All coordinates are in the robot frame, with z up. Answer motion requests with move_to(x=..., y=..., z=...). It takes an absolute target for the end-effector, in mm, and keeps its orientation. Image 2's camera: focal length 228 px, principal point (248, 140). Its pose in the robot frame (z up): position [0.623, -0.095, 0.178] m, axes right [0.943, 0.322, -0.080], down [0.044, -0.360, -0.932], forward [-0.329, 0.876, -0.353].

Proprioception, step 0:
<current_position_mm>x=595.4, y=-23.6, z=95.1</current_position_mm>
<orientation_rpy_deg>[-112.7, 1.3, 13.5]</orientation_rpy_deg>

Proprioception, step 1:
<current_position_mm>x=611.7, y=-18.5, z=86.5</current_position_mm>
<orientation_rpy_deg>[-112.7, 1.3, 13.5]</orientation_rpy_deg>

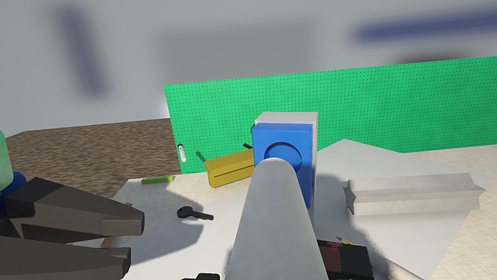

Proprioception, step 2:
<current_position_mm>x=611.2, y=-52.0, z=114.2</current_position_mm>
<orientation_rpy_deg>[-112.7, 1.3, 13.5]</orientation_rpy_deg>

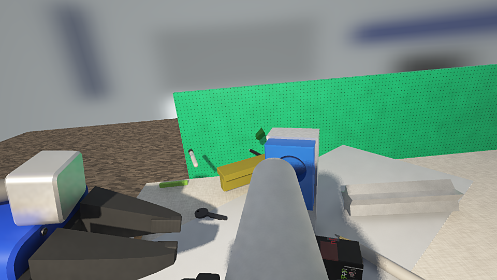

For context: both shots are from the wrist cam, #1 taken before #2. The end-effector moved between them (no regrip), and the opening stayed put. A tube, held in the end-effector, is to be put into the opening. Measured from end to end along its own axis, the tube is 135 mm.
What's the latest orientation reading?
[-112.7, 1.3, 13.5]

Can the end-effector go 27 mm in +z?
move_to(x=611.2, y=-52.0, z=141.2)
